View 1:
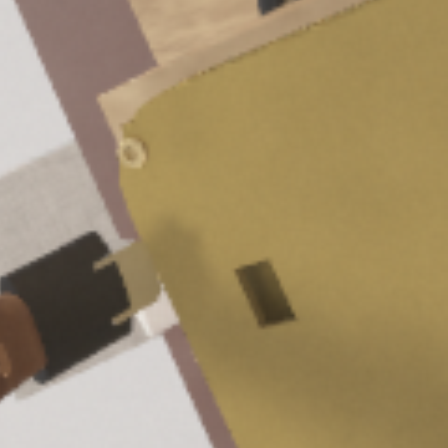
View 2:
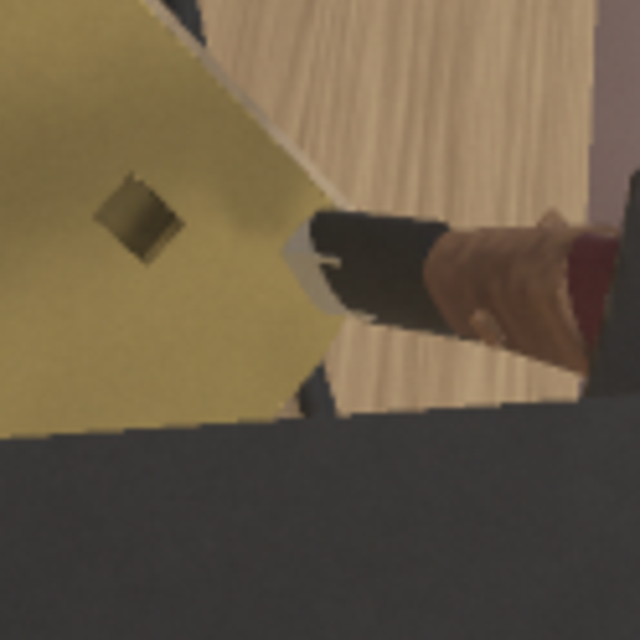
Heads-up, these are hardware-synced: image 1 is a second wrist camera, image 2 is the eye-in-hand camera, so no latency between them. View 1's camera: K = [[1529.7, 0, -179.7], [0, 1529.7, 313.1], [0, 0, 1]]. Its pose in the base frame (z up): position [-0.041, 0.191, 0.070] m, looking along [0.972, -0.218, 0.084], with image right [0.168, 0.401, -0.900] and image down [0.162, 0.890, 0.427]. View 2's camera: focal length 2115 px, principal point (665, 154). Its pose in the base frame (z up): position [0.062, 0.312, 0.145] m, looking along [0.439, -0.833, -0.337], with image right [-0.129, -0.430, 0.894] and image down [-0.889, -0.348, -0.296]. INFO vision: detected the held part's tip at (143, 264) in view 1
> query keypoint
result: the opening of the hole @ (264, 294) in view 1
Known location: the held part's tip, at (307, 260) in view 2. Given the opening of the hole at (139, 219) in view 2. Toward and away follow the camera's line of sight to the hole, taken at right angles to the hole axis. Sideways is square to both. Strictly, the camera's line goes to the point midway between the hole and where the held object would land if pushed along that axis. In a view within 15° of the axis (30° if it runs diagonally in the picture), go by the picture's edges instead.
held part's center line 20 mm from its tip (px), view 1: (13, 336)
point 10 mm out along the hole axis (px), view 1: (221, 326)
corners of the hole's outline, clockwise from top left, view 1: (233, 269), (269, 258), (296, 320), (260, 329)
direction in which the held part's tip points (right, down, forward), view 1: [0.83, -0.42, 0.37]
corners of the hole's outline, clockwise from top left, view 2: (132, 171), (186, 223), (147, 267), (91, 216)
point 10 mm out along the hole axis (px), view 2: (194, 255)
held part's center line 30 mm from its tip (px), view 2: (560, 297)
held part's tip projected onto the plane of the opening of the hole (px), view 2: (251, 226)
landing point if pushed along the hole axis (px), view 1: (188, 235)
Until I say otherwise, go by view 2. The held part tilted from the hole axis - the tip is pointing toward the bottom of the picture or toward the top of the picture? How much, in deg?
down, 16°
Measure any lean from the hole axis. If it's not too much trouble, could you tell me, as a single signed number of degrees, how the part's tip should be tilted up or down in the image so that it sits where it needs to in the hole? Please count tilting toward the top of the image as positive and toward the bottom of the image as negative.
+16°
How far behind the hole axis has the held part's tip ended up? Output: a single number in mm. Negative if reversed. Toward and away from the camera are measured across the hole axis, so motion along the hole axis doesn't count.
10.8
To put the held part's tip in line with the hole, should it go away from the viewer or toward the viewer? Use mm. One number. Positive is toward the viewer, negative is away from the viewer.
10.8
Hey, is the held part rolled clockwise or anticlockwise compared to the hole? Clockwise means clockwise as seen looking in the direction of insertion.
clockwise
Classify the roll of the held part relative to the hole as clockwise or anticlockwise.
clockwise
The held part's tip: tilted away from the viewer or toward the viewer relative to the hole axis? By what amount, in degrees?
toward, 3°
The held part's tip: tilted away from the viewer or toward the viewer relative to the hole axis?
toward
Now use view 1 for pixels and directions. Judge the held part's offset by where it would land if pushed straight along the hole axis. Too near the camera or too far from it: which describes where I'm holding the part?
Too far from it.
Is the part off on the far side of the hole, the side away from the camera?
Yes
